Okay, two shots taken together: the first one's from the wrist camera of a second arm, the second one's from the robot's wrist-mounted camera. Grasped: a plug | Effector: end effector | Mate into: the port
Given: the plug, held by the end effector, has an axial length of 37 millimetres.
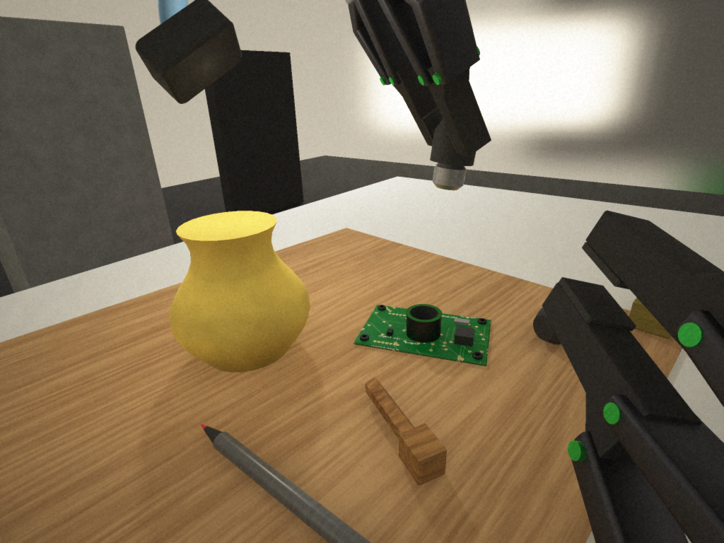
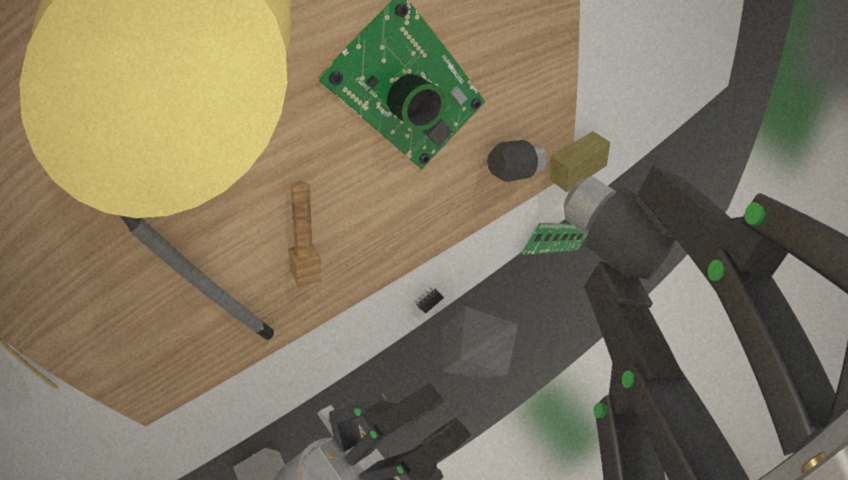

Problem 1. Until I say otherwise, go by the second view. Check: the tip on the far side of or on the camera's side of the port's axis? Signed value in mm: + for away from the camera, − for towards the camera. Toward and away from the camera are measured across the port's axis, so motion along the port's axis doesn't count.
10.5
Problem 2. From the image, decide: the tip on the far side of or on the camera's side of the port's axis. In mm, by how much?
10.5 mm to the far side
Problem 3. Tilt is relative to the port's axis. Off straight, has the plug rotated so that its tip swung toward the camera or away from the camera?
Toward the camera
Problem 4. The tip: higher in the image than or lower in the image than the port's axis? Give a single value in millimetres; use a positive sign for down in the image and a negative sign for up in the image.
-7.0
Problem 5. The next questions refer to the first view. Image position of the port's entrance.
(423, 312)
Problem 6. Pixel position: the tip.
(446, 188)
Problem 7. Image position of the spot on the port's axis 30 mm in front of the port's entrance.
(425, 268)
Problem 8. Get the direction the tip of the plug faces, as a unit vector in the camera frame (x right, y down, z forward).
[-0.10, 0.92, 0.38]
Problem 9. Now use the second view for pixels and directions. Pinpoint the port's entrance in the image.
(424, 107)
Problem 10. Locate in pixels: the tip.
(574, 194)
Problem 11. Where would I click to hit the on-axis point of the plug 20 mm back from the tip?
(621, 228)
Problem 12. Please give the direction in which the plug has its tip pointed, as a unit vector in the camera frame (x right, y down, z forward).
[-0.62, -0.58, 0.53]
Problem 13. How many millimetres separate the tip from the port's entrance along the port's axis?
76.5 mm
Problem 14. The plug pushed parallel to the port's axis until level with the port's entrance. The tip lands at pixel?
(448, 105)
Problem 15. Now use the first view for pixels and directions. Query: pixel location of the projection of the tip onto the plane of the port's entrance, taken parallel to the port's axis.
(440, 307)
